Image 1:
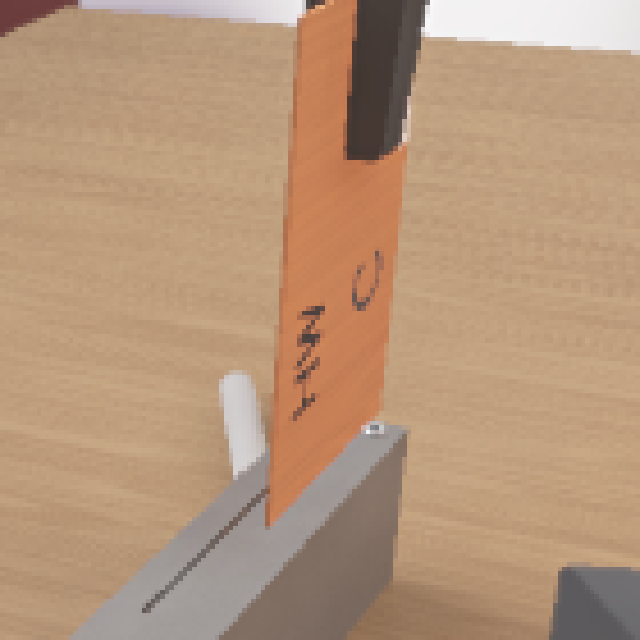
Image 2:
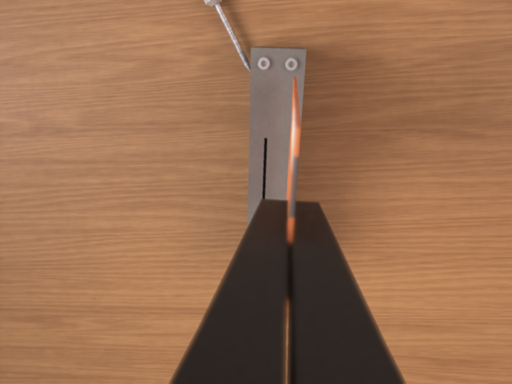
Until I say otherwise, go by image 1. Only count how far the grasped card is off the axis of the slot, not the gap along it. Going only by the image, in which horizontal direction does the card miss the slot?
Rightward

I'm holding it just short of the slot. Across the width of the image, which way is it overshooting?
To the right.

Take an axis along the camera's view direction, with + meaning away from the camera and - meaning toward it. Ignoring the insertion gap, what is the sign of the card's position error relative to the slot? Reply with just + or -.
+

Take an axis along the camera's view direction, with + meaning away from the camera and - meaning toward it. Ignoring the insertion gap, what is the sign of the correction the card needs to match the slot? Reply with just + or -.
-

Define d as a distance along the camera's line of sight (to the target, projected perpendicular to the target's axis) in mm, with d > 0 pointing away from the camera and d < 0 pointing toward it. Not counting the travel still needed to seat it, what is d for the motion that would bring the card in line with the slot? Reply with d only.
-19.7
